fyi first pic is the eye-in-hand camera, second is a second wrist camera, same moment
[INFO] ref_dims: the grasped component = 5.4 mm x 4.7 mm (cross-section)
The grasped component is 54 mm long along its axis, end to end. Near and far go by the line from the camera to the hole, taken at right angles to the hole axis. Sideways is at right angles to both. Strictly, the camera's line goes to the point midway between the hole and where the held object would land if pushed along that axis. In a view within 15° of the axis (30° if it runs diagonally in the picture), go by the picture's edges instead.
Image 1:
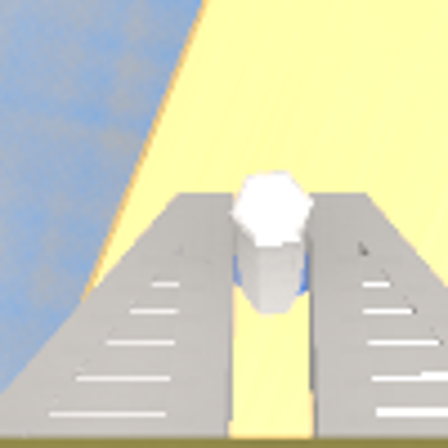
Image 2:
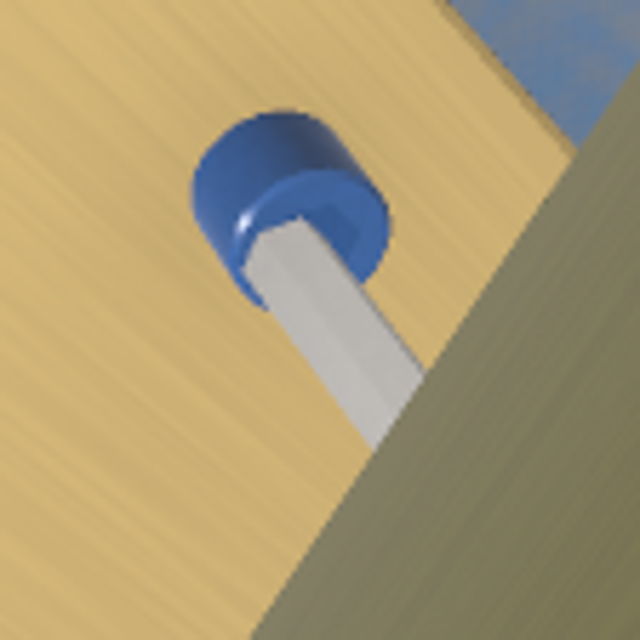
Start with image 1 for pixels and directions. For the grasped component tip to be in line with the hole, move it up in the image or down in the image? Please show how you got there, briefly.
Tip at (271, 288), hole at (275, 245)
Gap along the axis ≈ 3.0 mm
Pushed straight in, it lands at (273, 287)
Its miss has a component of 41.5 px down in the image
Scale that way ≈ 10.98 px/mm
Offset = 41.5 / 10.98 = 3.8 mm
Answer: up

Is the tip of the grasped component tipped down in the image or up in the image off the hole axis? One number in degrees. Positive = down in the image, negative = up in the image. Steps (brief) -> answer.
Tip at (271, 288)
50 mm back along its center line: (271, 214)
If it were straight, that would be at (235, 322)
The difference has a component of 107.5 px up in the image
At about 15.19 px/mm, that's 107.5 / 15.19 = 7.1 mm
Its back end leans asin(7.1 / 50) = 8° that way, so its tip points down in the image
Answer: 8
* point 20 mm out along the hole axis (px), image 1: (264, 251)
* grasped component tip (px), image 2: (281, 252)
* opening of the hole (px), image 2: (313, 246)
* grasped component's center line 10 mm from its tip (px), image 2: (359, 355)
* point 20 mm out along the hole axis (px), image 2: (442, 431)
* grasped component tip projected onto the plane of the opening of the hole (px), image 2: (263, 225)

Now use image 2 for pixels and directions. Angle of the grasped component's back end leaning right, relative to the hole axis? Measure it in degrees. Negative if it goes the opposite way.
2
